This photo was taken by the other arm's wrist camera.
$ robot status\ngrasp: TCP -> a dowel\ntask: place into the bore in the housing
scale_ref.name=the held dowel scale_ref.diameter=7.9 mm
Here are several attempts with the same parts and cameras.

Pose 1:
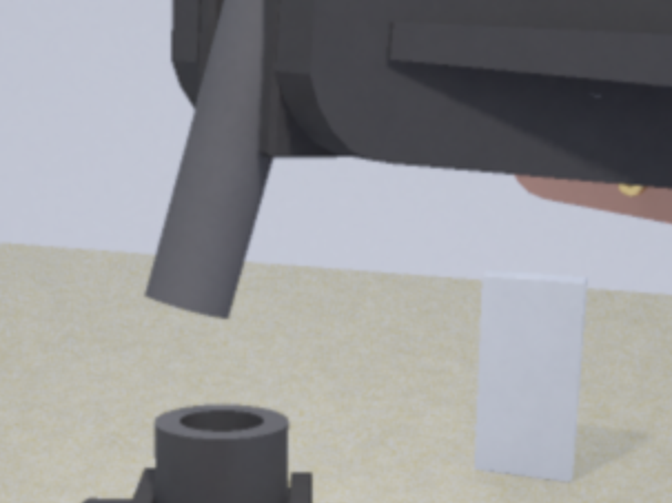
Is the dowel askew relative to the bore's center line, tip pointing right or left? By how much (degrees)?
left, 16 degrees
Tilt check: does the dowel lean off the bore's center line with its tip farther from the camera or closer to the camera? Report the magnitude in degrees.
closer, 4 degrees
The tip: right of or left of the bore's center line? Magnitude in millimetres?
left, 3.2 mm
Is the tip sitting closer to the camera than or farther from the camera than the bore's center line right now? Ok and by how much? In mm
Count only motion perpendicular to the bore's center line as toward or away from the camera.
closer, 2.4 mm

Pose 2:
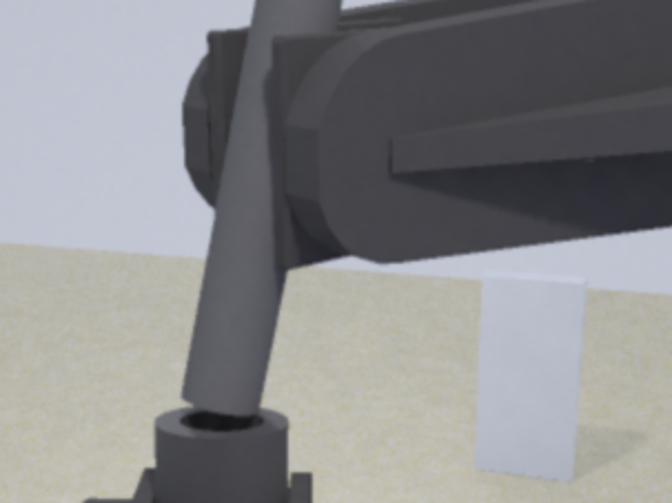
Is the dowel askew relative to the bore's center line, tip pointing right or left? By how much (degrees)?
left, 11 degrees
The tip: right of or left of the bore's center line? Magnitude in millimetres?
left, 0.2 mm
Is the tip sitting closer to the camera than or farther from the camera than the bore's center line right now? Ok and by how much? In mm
farther, 3.4 mm

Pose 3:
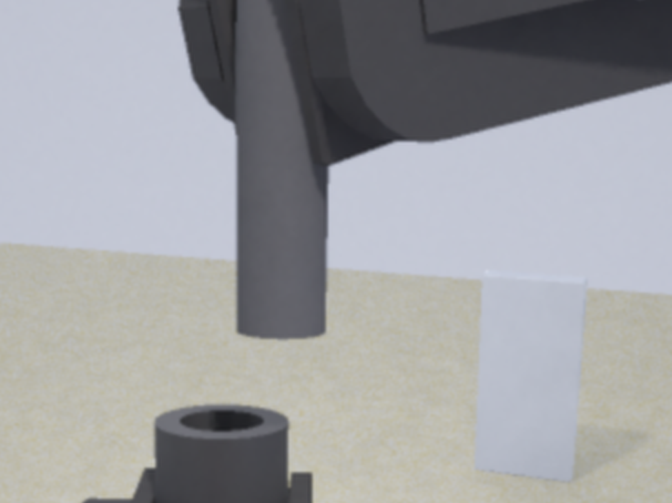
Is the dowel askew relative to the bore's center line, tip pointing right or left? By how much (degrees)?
0 degrees
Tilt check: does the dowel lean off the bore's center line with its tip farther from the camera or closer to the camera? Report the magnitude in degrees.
0 degrees
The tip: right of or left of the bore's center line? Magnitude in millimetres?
right, 5.3 mm
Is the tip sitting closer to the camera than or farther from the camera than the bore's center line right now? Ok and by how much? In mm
closer, 6.4 mm
